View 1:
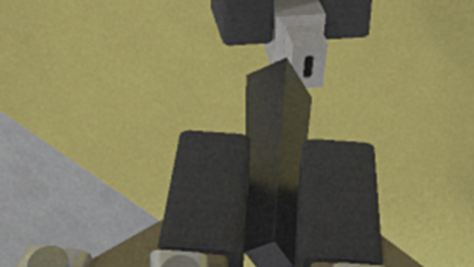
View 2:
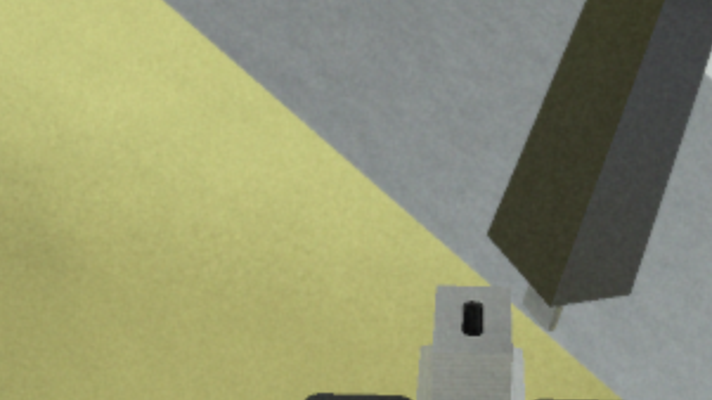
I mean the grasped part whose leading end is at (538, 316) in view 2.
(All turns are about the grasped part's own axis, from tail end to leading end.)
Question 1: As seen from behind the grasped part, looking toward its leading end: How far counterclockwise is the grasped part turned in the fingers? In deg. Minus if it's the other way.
31.8
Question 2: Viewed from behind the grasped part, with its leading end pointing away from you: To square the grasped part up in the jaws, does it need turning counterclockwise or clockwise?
clockwise
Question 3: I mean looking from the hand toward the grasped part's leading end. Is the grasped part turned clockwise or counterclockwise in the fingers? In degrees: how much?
31.8 degrees counterclockwise
